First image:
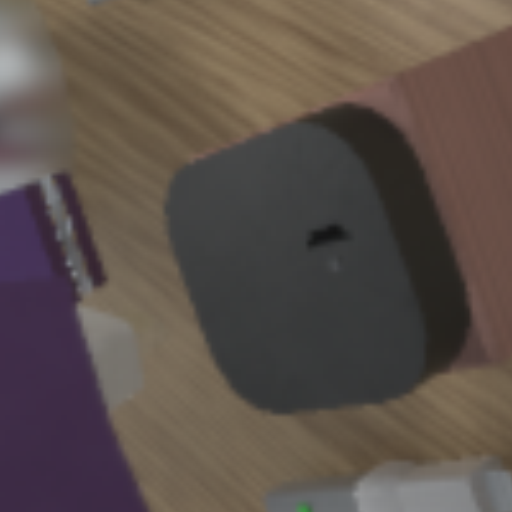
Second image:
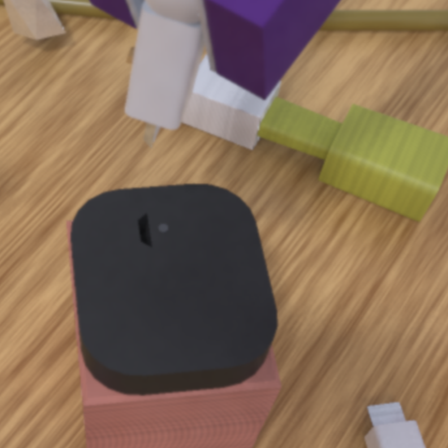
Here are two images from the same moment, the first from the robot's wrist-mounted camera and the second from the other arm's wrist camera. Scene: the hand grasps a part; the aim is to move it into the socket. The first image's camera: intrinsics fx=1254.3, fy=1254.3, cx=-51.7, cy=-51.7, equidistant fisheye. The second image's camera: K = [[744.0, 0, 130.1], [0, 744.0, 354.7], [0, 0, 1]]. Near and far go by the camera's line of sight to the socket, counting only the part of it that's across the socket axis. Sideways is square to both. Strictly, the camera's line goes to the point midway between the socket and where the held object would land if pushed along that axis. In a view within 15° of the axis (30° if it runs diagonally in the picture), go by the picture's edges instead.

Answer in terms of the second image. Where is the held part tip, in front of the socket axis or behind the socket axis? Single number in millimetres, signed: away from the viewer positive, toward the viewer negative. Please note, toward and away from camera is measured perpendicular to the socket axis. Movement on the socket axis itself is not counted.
-1.3
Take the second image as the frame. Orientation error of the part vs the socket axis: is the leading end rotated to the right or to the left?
Left
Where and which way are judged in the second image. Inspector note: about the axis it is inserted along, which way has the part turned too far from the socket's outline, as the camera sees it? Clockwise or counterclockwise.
clockwise
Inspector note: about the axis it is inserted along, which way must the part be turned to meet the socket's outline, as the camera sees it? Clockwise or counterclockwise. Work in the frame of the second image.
counterclockwise
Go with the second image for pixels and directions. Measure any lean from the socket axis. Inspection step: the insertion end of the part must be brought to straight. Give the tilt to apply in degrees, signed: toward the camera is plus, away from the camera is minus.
-4°
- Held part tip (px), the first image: x=145, y=320
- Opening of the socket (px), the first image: x=326, y=235
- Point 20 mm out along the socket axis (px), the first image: x=212, y=290
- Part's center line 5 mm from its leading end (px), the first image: x=114, y=340
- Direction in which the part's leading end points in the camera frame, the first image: [0.78, -0.28, 0.56]
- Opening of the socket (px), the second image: x=144, y=230
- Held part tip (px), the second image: x=152, y=131
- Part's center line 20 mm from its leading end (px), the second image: x=174, y=28
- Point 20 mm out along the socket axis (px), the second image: x=148, y=163
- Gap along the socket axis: 29.4 mm
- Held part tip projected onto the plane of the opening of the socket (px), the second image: x=145, y=235
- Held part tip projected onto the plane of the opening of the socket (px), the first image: x=319, y=237
